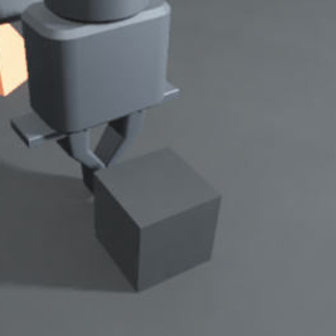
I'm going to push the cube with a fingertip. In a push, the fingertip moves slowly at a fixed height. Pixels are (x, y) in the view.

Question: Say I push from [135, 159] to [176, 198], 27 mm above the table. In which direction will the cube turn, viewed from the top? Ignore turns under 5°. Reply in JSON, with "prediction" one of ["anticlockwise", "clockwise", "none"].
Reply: {"prediction": "clockwise"}
